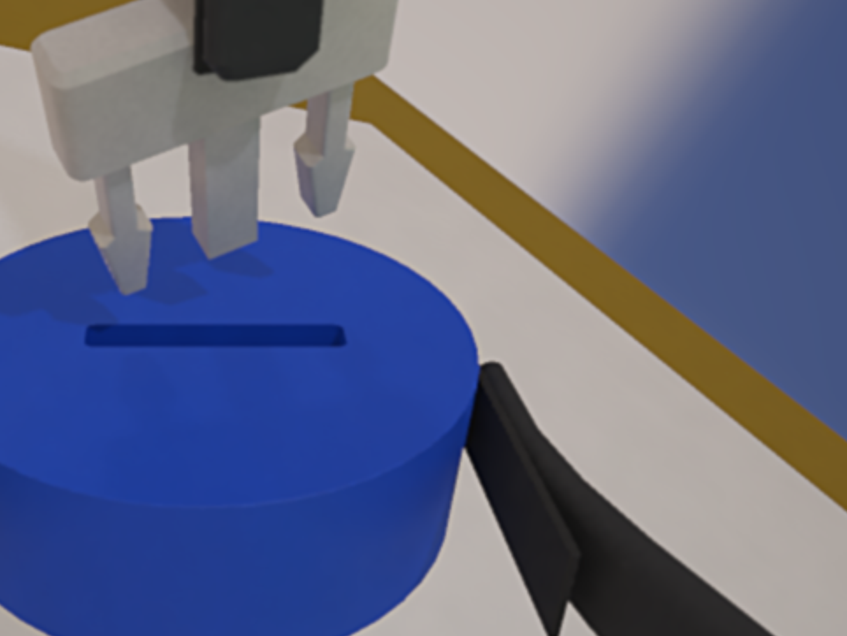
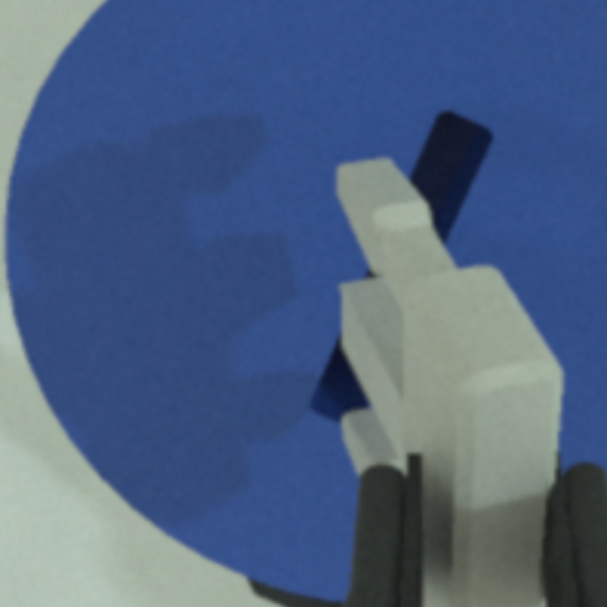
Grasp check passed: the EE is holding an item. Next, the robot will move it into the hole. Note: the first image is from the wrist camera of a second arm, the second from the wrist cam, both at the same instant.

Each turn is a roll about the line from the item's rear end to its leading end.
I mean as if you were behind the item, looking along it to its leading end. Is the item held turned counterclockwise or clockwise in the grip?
Clockwise
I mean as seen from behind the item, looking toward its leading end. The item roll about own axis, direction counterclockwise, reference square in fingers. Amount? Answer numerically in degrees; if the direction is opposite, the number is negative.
-2
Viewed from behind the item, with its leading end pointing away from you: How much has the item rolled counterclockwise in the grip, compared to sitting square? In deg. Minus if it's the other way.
-2
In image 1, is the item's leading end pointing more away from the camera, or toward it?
Away
